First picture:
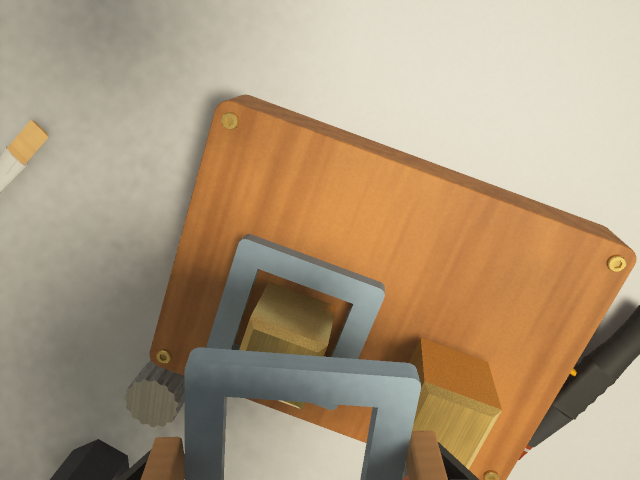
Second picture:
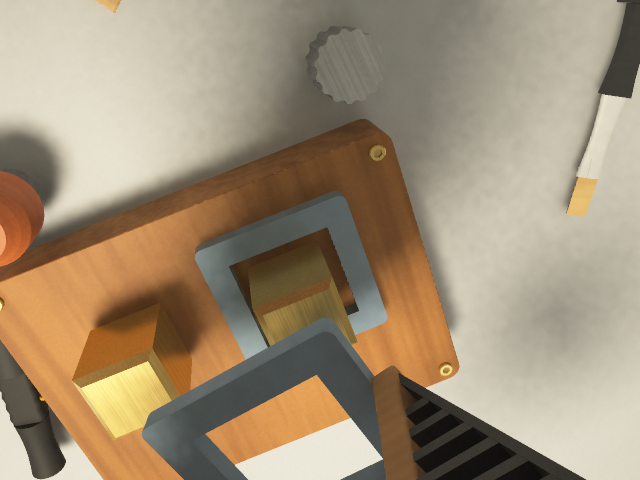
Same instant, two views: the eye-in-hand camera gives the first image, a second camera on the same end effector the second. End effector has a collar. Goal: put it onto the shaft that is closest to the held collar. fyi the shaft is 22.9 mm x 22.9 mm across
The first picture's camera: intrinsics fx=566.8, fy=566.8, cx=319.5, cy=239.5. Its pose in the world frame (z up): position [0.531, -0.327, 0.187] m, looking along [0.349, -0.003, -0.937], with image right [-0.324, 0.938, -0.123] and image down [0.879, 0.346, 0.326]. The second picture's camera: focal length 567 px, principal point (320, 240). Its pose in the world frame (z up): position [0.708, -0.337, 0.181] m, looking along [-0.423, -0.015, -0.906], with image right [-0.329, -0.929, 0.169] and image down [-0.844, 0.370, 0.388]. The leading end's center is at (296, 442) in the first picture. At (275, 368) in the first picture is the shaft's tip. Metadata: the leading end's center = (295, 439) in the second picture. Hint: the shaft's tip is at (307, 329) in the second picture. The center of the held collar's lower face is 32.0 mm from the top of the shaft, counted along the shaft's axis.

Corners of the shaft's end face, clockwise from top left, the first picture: (253, 328), (317, 352), (296, 405), (234, 383)
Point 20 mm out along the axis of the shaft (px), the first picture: (259, 411)
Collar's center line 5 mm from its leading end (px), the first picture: (295, 458)
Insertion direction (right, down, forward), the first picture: [0.12, -0.33, 0.94]
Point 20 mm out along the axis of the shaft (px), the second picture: (320, 374)
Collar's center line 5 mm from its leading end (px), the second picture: (294, 456)
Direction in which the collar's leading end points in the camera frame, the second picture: [-0.01, -0.41, 0.91]
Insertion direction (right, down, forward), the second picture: [-0.17, -0.39, 0.91]
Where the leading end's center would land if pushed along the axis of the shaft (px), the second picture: (280, 357)
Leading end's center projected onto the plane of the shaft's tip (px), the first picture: (314, 366)
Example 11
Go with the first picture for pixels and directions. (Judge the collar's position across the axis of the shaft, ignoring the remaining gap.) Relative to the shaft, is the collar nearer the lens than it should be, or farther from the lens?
Nearer
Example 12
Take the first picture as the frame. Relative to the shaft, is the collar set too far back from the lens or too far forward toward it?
Too far forward toward the lens, 4.4 mm.
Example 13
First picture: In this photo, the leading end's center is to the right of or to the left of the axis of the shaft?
Right
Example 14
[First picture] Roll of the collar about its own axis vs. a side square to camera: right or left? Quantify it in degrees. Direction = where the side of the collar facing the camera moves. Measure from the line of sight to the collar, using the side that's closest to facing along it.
Right, 3°
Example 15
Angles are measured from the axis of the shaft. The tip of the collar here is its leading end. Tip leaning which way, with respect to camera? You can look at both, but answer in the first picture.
Toward the camera.
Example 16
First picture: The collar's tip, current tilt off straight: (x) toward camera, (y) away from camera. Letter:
x
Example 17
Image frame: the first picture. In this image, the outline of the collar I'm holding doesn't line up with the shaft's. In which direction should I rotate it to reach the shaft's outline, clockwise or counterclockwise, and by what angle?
Clockwise, 13°.
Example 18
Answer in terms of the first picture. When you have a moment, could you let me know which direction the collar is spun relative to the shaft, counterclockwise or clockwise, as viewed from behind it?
Counterclockwise
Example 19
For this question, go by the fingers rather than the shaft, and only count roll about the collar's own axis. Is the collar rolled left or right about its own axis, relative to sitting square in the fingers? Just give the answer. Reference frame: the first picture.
Right
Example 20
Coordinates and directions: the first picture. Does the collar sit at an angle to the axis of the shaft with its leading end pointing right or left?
Left
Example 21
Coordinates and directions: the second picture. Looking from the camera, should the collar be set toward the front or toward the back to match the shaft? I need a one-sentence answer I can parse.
It should be set toward the front.
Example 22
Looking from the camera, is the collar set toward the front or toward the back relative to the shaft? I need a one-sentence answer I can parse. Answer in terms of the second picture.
It is set toward the back.
